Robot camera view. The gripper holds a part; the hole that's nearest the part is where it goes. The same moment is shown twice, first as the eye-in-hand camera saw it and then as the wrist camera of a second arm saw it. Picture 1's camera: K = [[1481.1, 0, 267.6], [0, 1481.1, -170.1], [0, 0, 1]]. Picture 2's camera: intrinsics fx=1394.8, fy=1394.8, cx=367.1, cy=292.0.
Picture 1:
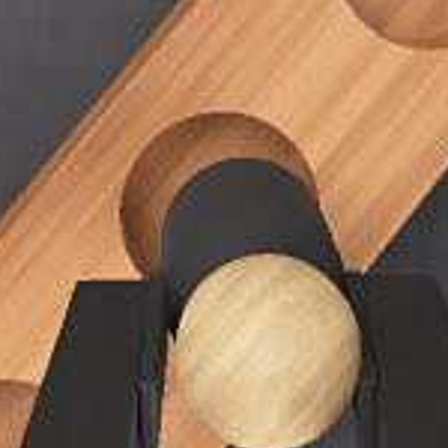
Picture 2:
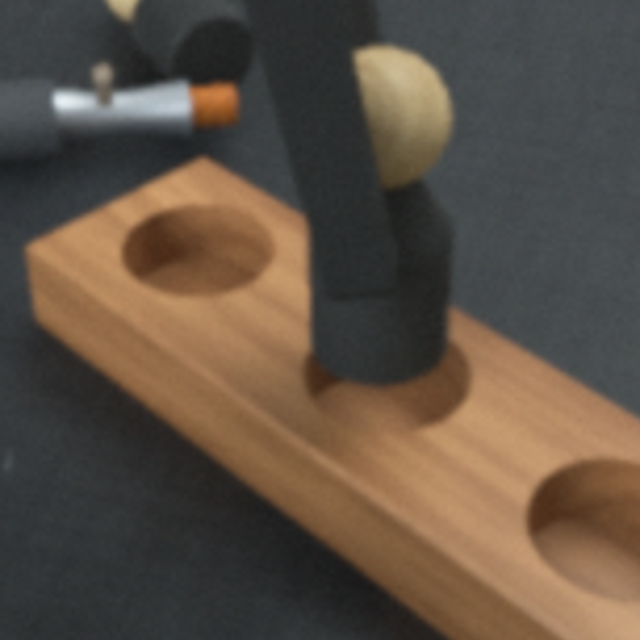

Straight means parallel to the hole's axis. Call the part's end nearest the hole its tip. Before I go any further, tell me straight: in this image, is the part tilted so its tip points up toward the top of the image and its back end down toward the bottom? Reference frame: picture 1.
Yes
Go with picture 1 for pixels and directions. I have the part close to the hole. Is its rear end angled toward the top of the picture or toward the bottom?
Bottom
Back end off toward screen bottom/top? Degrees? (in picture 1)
Toward screen bottom, 2°
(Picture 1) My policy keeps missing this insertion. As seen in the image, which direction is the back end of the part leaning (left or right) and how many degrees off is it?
Left, 2 degrees
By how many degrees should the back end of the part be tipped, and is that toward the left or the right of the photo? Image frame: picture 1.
2°, toward the right.
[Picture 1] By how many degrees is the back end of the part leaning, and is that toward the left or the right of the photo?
2°, toward the left.
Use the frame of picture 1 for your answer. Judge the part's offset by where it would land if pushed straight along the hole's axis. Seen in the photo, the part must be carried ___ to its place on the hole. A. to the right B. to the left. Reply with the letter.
B
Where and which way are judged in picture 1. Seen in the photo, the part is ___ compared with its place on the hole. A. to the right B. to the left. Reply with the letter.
A
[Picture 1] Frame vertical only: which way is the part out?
Toward the bottom
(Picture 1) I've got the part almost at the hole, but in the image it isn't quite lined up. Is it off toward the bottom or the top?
bottom
